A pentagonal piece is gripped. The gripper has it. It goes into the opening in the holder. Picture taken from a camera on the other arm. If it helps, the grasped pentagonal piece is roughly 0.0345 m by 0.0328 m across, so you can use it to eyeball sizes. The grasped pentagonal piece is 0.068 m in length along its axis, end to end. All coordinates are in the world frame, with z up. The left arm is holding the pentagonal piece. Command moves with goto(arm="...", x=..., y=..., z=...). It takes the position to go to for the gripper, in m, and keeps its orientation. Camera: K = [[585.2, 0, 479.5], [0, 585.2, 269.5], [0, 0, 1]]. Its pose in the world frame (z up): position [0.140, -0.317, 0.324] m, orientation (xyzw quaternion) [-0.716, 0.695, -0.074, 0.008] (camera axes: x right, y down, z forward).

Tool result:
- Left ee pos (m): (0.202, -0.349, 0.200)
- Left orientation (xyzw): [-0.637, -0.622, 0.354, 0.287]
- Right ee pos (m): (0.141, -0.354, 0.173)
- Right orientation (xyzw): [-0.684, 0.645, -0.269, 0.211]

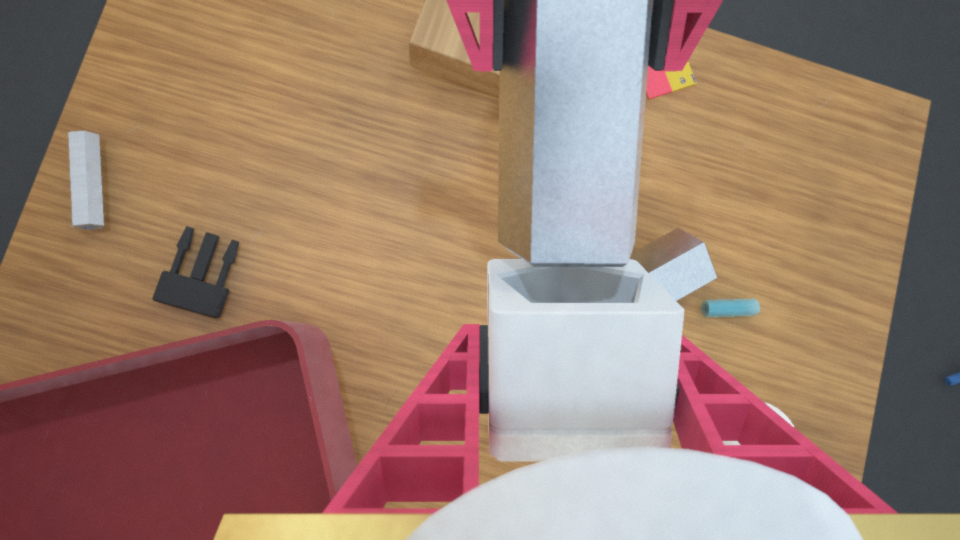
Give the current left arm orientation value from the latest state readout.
[-0.637, -0.622, 0.354, 0.287]
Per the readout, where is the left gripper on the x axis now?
0.202 m
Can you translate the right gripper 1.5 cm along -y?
goto(arm="right", x=0.141, y=-0.369, z=0.173)
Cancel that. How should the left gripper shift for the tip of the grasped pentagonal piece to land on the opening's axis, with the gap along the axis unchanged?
goto(arm="left", x=0.201, y=-0.349, z=0.204)
